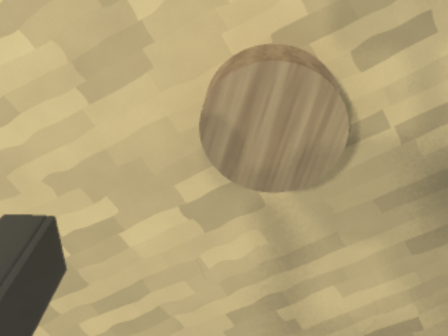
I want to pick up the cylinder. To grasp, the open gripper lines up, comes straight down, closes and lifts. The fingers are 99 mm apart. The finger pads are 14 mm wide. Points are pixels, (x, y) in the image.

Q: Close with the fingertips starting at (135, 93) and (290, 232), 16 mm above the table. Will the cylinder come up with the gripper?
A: No
